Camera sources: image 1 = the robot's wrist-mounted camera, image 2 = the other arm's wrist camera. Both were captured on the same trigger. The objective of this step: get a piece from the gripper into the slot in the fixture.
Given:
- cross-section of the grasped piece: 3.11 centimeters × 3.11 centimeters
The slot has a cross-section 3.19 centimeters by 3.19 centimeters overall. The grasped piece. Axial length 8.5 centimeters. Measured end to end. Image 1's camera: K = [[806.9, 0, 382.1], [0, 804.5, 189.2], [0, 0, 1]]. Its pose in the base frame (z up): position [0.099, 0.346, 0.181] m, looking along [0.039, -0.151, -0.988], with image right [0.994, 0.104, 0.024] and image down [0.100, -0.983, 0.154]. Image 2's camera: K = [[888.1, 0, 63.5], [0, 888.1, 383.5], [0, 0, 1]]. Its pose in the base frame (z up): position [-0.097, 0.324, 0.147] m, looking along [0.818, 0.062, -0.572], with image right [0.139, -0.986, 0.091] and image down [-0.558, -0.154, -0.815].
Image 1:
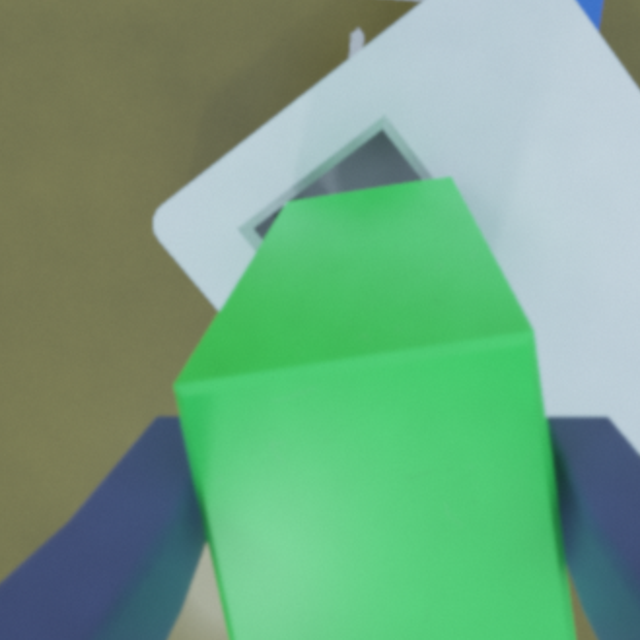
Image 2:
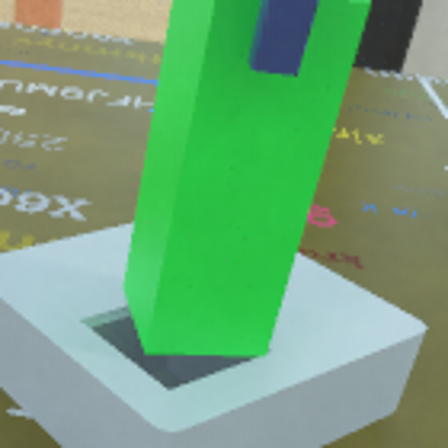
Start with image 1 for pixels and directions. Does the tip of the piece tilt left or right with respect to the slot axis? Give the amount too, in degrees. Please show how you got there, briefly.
Tip at [382, 267]
50 mm back along its center line: [382, 369]
If it were straight, that would be at [391, 362]
The difference has a component of 9.0 px left
At about 7.68 px/mm, that's 9.0 / 7.68 = 1.2 mm
Its back end leans asin(1.2 / 50) = 1° that way, so its tip points right
Answer: Right, 1 degree
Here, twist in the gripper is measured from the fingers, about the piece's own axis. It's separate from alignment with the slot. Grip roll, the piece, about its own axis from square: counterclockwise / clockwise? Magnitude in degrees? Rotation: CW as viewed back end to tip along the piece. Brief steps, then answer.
Across its tip, its midline runs from [306, 278] to [458, 255]
Square in the fingers, that would run from [305, 267] to [459, 267]
So it's rolled about 9° counterclockwise
Answer: Counterclockwise, 9 degrees
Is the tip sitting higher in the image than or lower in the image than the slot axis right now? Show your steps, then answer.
Tip at [382, 267], slot at [367, 244]
Gap along the axis ≈ 2.6 mm
Pushed straight in, it lands at [381, 263]
Its miss has a component of 19.1 px down in the image
Scale that way ≈ 5.01 px/mm
Offset = 19.1 / 5.01 = 3.8 mm
Answer: Lower
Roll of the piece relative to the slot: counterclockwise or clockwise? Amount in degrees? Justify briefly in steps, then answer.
Across its tip, its midline runs from [306, 278] to [458, 255]
Matched to the slot, that would run from [321, 311] to [443, 221]
So it's rolled about 28° clockwise
Answer: Clockwise, 28 degrees
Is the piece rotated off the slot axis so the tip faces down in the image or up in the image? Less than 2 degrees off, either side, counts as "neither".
neither
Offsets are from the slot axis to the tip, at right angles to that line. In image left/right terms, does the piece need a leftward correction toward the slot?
Yes
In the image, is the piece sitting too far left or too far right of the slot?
Right
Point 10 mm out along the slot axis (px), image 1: [368, 256]
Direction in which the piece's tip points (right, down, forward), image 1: [0.00, -0.17, 0.98]
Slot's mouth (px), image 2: [175, 335]
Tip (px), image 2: [190, 323]
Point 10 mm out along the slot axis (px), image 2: [181, 302]
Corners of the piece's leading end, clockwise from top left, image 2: [125, 292], [229, 295], [261, 356], [146, 354]
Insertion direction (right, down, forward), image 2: [-0.09, 0.82, 0.57]
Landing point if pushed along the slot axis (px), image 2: [189, 331]
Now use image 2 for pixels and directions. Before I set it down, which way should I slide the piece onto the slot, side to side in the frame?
Left
